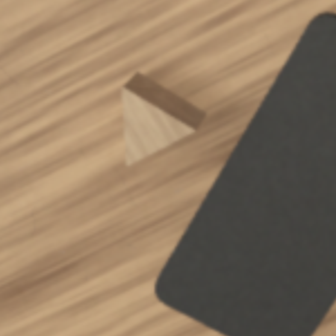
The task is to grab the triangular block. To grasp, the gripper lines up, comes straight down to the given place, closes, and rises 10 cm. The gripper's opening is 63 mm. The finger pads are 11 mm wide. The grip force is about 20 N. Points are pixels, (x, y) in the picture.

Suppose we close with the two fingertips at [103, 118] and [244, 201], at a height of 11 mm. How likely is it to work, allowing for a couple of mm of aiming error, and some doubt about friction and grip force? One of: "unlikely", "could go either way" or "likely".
could go either way
